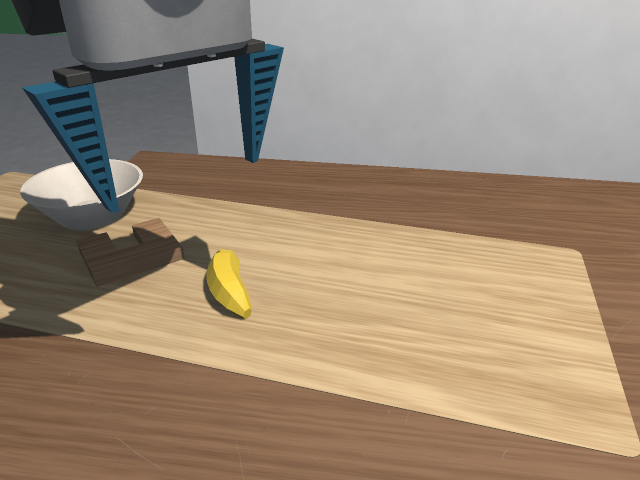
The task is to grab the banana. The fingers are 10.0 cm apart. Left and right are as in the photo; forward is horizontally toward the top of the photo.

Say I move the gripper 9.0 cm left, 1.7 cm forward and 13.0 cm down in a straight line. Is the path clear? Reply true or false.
false
